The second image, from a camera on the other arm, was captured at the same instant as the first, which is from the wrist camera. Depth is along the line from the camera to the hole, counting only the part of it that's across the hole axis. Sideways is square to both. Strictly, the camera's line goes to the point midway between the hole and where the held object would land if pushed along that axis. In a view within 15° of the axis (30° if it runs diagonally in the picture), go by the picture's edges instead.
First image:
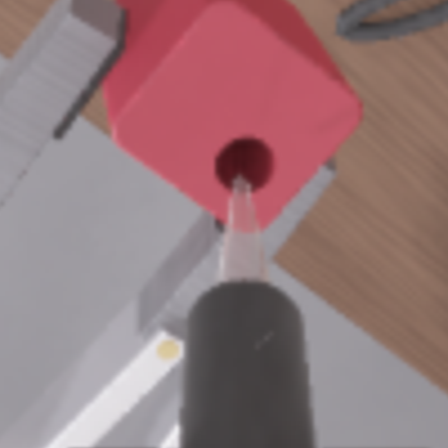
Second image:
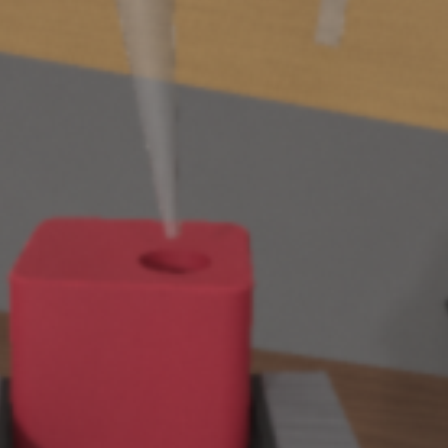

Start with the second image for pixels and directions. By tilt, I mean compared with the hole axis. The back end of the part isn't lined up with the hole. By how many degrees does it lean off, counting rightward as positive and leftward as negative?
-7.1°
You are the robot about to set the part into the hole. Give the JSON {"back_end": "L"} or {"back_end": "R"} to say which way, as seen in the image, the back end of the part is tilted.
{"back_end": "L"}
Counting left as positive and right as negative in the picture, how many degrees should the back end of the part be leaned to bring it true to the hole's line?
-7.1°
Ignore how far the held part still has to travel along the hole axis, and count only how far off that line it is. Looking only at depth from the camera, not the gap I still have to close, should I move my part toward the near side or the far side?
Toward the far side.
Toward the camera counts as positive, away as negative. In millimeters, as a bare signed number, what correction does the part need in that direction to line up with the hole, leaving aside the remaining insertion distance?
-1.7
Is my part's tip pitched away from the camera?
Yes.
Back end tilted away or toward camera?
toward
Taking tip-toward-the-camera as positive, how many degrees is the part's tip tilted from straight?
-5.3 degrees
